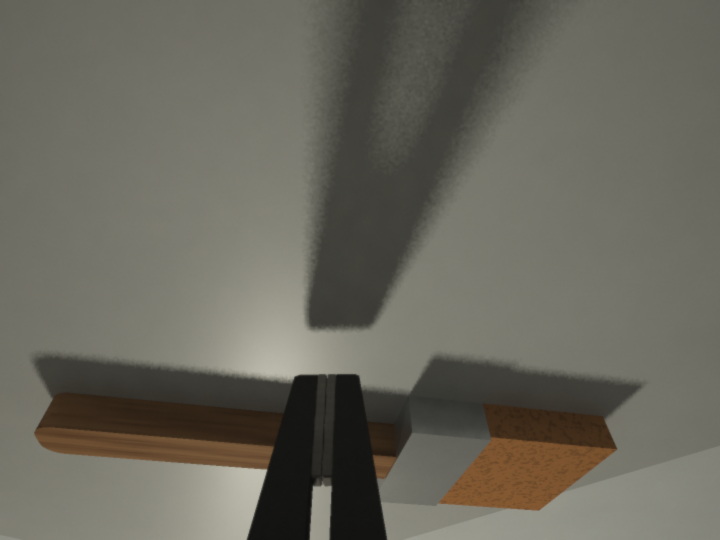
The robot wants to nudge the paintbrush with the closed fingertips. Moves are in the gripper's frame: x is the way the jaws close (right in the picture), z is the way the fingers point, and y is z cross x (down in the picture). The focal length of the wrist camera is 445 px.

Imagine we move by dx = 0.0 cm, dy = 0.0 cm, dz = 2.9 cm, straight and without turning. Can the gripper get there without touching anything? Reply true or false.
false

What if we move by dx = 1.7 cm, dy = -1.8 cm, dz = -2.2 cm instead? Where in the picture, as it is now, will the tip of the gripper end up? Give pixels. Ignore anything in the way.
(393, 415)

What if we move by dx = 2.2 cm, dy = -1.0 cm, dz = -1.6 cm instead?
(413, 409)
